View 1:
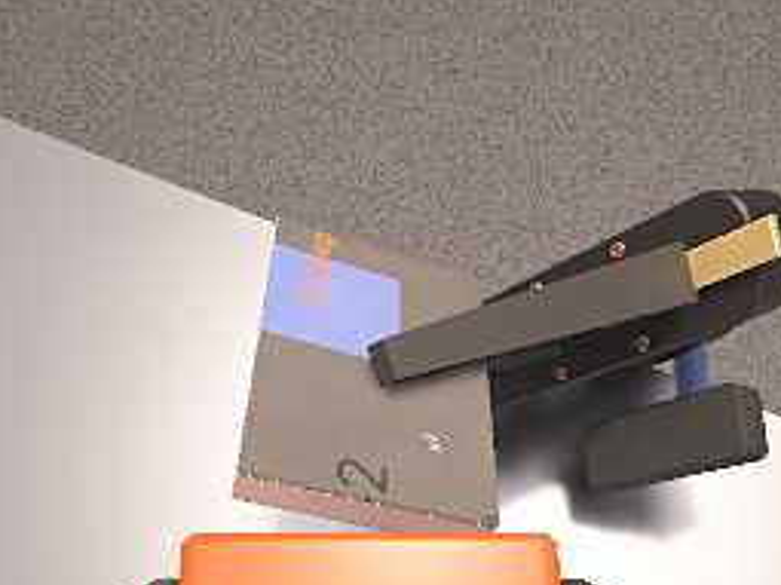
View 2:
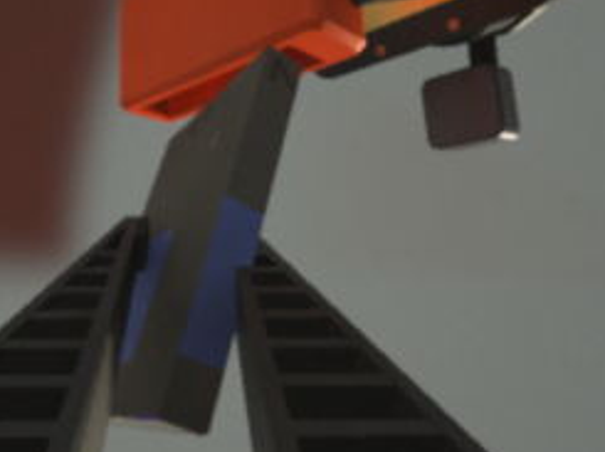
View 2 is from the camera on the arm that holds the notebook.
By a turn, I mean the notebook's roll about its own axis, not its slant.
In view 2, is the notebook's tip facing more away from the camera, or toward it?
Away
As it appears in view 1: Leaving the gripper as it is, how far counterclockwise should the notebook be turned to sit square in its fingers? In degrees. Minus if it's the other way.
-27
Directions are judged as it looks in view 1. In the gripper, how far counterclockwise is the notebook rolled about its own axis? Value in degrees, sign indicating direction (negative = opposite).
27
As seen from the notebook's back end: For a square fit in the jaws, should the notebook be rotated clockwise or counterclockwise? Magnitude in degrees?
Counterclockwise, 27 degrees
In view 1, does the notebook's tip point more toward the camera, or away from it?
Toward
